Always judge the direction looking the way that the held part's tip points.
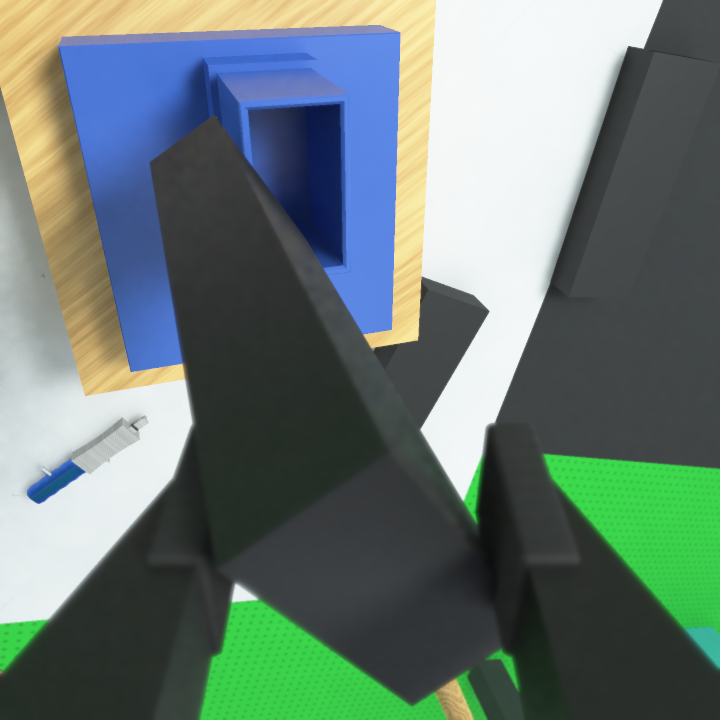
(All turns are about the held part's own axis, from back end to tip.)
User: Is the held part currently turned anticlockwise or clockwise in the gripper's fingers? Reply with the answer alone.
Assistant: Anticlockwise
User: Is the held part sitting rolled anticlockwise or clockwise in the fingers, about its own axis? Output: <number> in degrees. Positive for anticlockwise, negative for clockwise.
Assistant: 30.7
